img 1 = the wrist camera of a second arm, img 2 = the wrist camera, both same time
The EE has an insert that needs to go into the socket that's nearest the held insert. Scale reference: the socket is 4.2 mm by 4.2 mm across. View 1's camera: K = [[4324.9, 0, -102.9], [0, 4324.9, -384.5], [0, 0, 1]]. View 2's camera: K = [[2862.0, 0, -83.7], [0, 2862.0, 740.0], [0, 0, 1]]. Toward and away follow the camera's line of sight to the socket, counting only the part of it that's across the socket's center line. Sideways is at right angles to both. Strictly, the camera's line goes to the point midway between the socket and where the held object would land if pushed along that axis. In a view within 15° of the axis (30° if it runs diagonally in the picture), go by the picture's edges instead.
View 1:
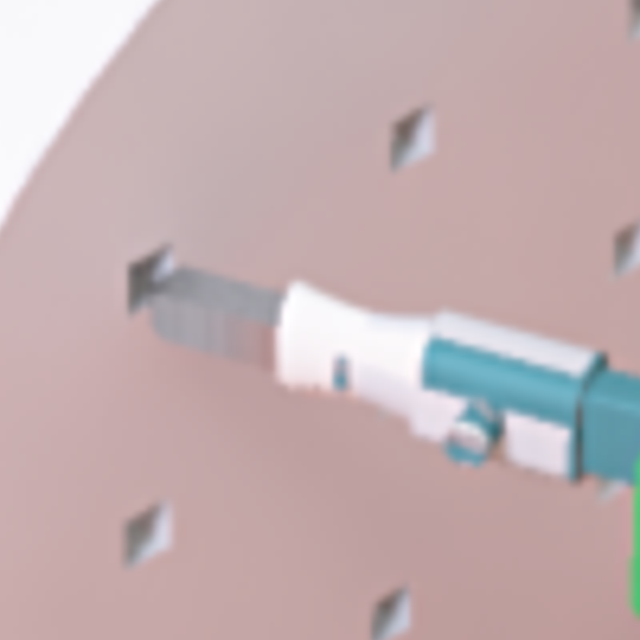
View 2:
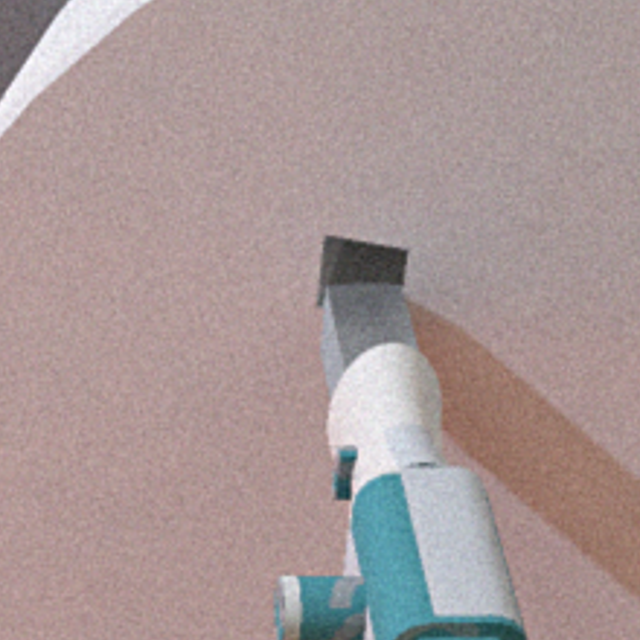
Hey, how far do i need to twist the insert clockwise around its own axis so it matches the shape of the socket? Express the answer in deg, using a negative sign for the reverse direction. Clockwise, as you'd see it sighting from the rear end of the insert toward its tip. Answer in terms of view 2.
1

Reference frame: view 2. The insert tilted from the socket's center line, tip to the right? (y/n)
No

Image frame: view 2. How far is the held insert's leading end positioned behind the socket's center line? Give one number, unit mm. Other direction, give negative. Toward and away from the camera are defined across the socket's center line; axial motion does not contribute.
1.2

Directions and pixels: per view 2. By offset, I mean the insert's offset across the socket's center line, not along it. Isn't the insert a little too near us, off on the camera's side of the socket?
No

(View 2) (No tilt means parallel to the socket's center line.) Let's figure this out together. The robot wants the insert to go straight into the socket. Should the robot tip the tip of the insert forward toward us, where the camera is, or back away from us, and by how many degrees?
Forward toward us, 6 degrees.

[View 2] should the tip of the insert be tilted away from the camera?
no
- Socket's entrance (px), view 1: (150, 279)
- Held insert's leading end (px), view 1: (157, 298)
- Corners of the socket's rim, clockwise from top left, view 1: (128, 265), (173, 241), (172, 293), (127, 318)
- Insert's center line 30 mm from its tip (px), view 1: (574, 414)
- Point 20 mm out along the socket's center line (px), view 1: (368, 409)
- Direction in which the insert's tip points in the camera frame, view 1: [-0.87, -0.18, 0.45]
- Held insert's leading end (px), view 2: (357, 306)
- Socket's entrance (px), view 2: (361, 278)
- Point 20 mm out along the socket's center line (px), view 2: (266, 503)
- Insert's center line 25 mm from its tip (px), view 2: (430, 608)
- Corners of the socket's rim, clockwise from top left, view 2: (324, 234), (408, 249), (398, 322), (316, 307)
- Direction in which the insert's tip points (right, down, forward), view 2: [-0.01, -0.64, 0.77]
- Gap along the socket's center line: 0.6 mm
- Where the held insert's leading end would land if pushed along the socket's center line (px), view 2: (360, 300)
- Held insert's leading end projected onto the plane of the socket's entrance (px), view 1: (150, 294)

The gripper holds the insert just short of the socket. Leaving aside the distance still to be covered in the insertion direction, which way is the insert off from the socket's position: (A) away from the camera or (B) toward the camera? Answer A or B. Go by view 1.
A

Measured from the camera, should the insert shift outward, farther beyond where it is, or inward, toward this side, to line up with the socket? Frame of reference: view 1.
Inward
